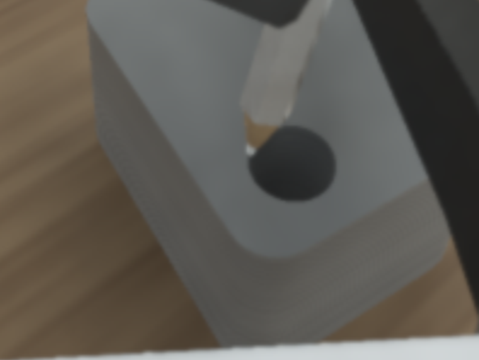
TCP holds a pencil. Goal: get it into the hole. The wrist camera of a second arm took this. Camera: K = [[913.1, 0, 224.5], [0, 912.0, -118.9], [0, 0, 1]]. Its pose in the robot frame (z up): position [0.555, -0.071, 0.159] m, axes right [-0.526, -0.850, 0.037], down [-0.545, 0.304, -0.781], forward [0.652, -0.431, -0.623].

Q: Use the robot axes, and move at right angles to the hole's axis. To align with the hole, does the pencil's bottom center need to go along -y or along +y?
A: -y
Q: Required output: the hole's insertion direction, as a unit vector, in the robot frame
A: [0.00, 0.00, -1.00]
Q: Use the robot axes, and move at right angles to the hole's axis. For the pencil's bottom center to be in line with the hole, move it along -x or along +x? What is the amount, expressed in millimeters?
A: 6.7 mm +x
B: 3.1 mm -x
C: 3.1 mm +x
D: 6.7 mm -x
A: B
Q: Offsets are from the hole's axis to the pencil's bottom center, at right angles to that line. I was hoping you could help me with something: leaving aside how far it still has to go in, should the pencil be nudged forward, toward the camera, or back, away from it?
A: back
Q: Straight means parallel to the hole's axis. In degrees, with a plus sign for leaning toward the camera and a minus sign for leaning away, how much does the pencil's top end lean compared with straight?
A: -7°
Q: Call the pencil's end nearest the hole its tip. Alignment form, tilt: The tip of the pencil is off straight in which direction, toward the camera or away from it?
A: The tip is off straight by 7° toward the camera.
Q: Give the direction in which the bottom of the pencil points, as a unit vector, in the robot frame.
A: [0.01, 0.20, -0.98]
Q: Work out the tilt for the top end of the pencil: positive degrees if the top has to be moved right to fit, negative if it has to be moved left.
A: -9°
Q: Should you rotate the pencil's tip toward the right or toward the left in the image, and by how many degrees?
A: Toward the right, 9°
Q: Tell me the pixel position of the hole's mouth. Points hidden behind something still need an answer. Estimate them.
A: (292, 162)
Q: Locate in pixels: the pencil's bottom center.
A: (250, 153)
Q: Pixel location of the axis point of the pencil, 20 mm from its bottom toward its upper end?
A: (281, 60)
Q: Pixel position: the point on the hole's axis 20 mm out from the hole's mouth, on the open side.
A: (303, 79)
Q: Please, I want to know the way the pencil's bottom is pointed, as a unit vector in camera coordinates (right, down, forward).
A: [-0.21, 0.82, 0.53]
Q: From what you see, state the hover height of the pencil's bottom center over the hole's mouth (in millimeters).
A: 2.9 mm
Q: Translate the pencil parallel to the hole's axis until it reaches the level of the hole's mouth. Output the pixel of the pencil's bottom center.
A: (249, 164)
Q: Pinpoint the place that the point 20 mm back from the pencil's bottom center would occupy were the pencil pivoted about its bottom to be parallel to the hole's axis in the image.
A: (257, 68)
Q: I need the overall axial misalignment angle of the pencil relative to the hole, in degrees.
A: 12°
